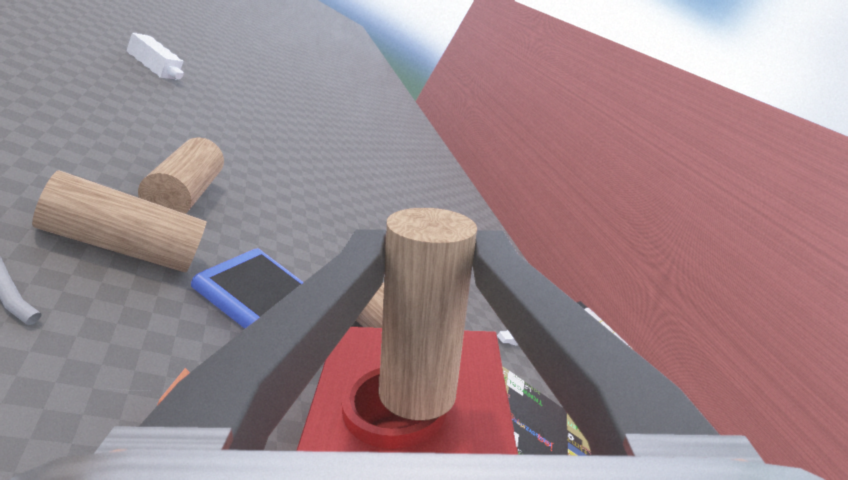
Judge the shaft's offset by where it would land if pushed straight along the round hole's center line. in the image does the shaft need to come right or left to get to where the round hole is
left

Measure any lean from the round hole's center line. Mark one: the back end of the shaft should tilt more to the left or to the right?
left
